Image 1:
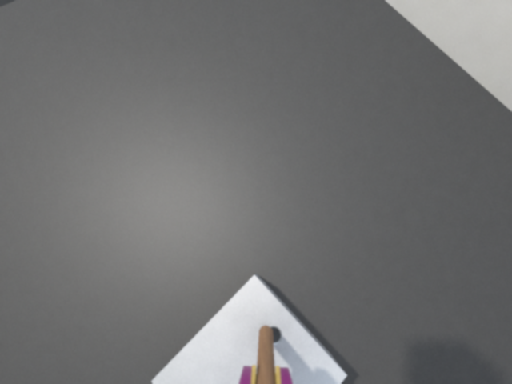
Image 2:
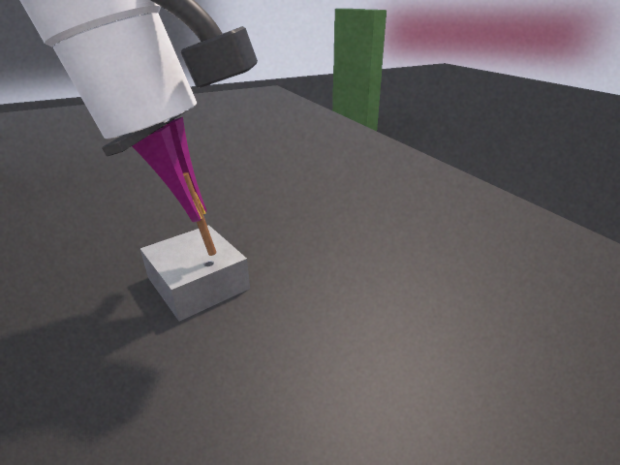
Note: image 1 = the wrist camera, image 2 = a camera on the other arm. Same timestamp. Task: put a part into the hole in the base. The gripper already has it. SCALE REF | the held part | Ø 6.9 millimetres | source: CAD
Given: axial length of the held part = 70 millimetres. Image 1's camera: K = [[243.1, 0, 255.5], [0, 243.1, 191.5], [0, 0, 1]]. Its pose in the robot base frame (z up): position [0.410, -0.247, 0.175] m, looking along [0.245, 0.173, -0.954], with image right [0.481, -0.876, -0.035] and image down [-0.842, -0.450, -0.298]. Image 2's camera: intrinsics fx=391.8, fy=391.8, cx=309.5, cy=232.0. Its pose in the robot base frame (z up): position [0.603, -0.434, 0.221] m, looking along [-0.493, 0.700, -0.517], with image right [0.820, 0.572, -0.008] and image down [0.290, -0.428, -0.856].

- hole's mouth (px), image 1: x=273, y=335
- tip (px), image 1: x=265, y=332
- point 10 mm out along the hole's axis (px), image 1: x=274, y=340
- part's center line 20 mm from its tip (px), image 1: x=265, y=354
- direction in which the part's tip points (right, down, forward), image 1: [0.04, 0.12, 0.99]
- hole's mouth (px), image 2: x=208, y=263
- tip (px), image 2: x=212, y=253
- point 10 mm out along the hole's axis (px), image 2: x=207, y=253
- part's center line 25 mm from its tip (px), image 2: x=203, y=227
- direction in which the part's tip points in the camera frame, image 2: [0.18, 0.85, 0.49]
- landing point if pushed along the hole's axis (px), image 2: x=213, y=260
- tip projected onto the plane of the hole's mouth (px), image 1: x=265, y=329

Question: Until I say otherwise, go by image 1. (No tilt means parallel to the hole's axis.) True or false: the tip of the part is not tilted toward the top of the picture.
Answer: False

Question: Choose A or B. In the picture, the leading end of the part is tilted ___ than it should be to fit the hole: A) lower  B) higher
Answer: B

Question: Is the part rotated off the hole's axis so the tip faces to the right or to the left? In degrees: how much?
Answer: 0°

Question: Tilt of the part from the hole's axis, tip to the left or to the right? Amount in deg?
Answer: 0°

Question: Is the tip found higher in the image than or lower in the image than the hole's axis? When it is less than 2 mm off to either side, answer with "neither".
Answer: higher

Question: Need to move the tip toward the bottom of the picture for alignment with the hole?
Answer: yes

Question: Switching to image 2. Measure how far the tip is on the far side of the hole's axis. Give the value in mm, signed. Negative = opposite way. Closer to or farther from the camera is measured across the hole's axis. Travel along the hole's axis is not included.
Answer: 2.7

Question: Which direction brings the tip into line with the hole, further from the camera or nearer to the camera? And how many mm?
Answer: 2.7 mm nearer
